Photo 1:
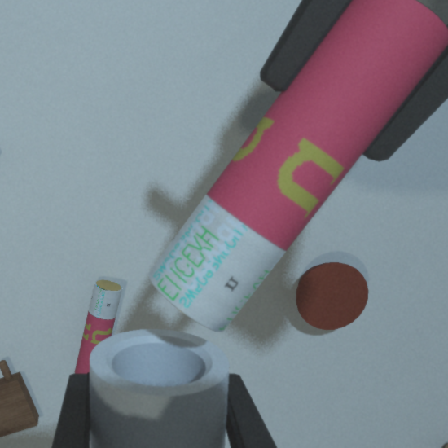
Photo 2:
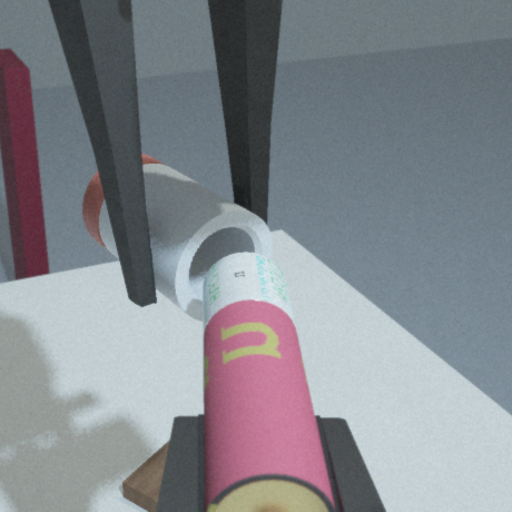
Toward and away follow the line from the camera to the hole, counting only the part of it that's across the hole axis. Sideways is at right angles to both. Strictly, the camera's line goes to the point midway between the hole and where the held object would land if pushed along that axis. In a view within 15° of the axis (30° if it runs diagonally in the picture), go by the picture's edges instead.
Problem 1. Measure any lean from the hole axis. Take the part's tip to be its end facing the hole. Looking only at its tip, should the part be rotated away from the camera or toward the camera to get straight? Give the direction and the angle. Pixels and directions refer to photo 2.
Toward the camera, 26.7°
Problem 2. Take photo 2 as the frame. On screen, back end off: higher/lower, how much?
Lower, 22.4°
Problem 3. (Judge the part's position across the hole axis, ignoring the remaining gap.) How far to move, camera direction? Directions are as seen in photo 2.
4.9 mm away from the camera.
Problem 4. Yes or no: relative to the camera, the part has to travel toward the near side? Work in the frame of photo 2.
No
